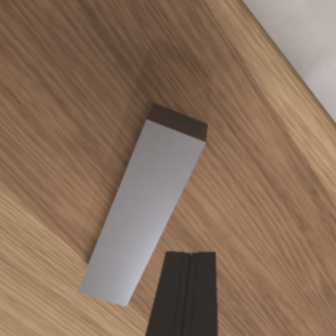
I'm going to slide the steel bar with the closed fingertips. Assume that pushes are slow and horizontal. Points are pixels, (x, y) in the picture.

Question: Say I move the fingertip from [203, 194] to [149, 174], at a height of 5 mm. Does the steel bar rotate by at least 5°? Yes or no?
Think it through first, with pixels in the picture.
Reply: In the picture, it goes mostly left.
The center of mass is at [138, 212]. Projected to the push's height, it's at [141, 205].
The push's line passes above the center of mass.
Pushing left, above the center of mass, turns it counterclockwise.
Answer: Yes
